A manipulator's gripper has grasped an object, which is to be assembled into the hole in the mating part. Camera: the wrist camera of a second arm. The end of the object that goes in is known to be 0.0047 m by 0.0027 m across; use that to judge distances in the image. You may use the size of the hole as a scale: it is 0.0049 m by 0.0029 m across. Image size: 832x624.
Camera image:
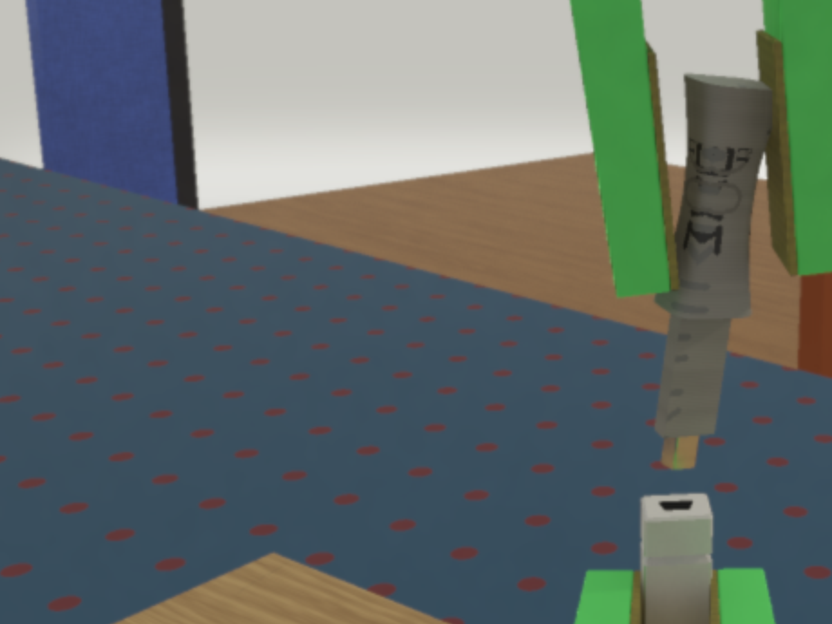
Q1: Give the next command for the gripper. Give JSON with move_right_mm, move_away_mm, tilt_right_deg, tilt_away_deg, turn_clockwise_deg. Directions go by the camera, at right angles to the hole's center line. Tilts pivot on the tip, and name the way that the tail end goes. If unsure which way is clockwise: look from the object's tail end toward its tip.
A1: {"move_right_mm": -0.4, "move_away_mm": 3.9, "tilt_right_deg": -7, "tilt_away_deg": -1, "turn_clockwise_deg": 22}

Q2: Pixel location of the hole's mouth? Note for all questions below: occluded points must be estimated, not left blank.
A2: (676, 505)

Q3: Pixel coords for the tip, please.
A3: (679, 464)

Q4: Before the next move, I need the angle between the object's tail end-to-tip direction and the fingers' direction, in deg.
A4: 13.0 degrees

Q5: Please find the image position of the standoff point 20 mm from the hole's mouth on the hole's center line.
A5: (678, 370)

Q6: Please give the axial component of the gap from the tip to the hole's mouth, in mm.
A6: 8.0 mm

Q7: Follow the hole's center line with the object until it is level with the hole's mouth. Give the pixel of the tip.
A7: (679, 518)

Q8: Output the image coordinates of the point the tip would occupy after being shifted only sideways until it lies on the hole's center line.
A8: (677, 452)

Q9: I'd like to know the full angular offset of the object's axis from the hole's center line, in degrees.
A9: 6.9 degrees
